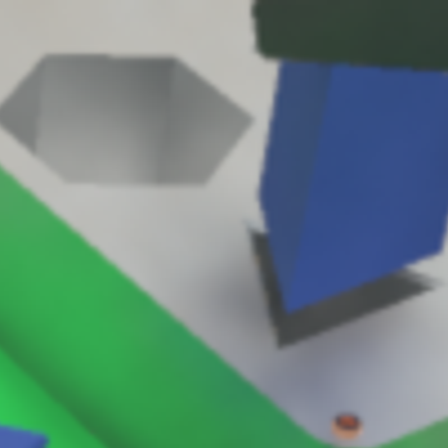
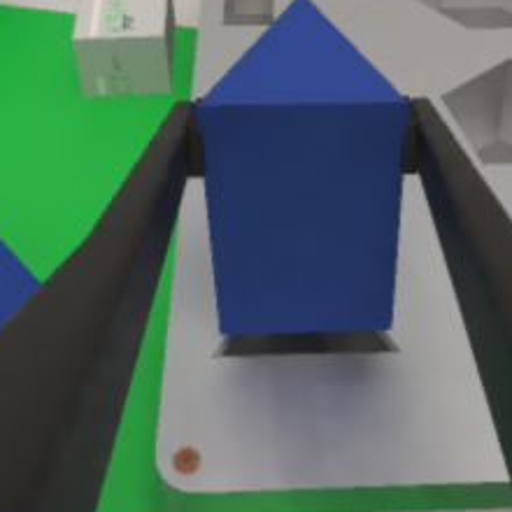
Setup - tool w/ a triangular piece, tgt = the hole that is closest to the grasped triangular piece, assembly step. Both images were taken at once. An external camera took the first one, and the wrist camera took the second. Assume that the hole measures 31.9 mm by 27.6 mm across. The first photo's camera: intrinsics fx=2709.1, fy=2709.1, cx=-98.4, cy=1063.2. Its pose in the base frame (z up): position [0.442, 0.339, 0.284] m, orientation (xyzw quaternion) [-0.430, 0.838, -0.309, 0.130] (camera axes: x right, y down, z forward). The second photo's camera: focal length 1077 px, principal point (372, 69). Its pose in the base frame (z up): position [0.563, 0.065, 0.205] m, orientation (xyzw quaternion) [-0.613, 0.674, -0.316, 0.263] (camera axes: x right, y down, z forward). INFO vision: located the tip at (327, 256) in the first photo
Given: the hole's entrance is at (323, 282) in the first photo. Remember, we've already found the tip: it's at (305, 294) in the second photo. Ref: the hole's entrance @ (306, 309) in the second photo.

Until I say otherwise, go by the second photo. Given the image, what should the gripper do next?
It's lined up and straight, so push it straight in.
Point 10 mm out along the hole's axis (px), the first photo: (334, 227)
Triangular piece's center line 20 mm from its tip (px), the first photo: (350, 142)
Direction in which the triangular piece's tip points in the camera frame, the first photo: [-0.05, 0.63, 0.78]
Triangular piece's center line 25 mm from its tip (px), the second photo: (304, 206)
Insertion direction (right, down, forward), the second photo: [-0.03, 0.75, 0.66]
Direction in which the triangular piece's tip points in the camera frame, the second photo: [-0.03, 0.75, 0.66]
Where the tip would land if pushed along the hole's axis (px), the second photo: (306, 309)
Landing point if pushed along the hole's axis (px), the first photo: (322, 282)
